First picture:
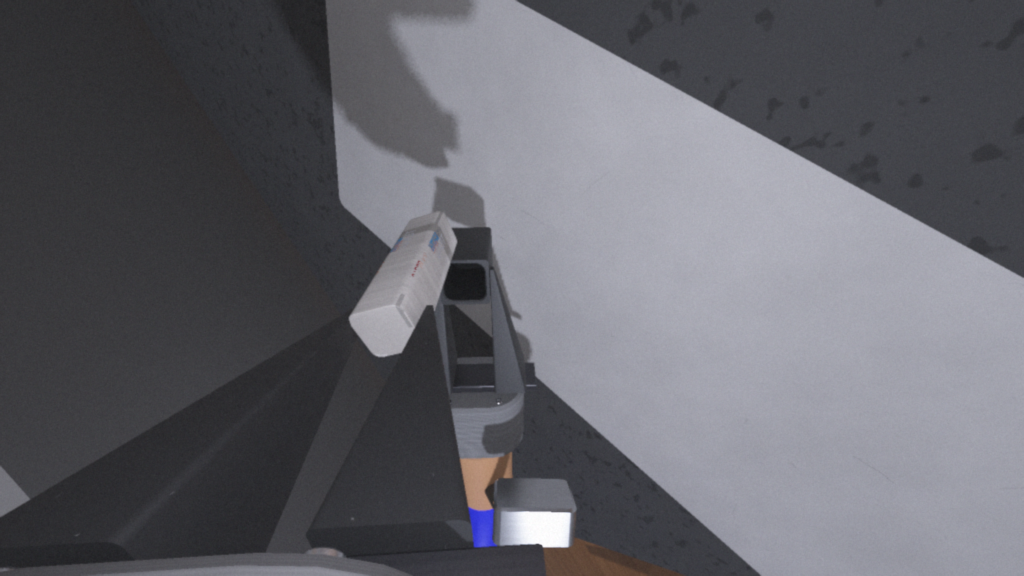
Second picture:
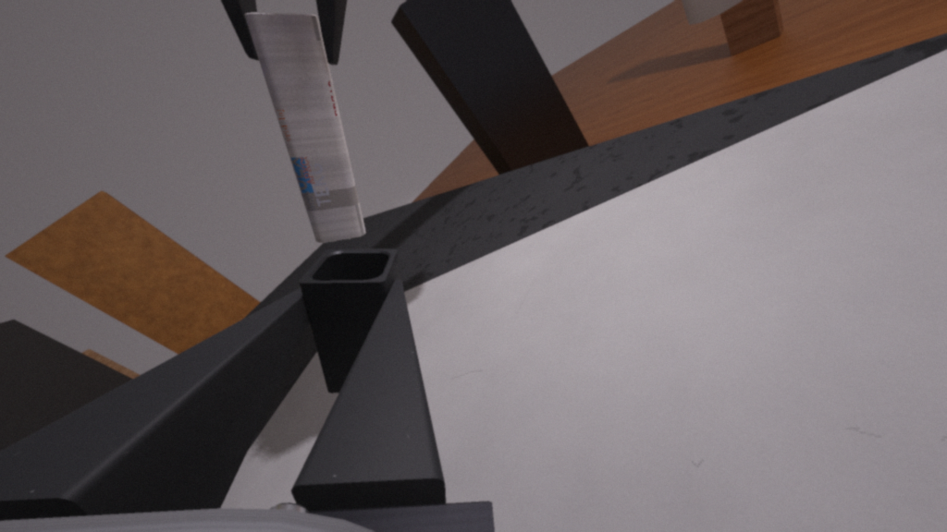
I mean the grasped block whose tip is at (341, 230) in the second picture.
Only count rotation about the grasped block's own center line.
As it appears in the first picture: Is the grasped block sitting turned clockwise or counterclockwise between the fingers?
counterclockwise
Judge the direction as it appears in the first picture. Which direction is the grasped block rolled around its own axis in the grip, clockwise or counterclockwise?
counterclockwise
